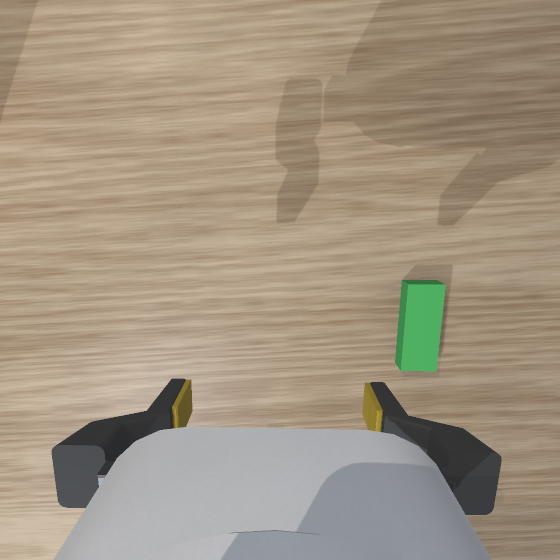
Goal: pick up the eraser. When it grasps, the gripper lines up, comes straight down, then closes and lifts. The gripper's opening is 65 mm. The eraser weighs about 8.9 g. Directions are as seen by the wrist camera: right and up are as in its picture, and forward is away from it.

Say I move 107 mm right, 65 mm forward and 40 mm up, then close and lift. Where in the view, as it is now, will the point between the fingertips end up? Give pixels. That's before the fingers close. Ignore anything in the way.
(471, 288)

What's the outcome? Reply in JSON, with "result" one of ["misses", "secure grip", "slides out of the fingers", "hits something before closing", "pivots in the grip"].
{"result": "hits something before closing"}

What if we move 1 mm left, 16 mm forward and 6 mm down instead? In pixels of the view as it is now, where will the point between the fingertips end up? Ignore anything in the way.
(275, 399)

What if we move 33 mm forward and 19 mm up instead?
(278, 334)

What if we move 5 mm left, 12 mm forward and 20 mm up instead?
(265, 339)

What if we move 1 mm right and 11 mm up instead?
(280, 367)
